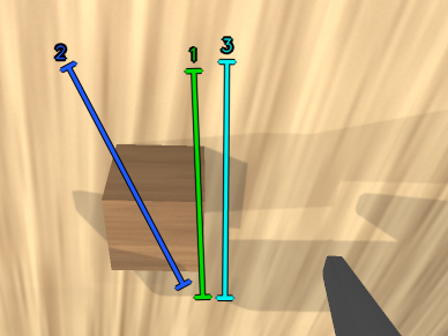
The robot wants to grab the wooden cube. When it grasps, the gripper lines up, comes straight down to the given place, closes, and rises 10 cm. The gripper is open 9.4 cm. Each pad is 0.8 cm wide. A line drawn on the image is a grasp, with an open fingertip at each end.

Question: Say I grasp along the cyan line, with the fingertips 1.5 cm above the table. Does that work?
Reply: No.
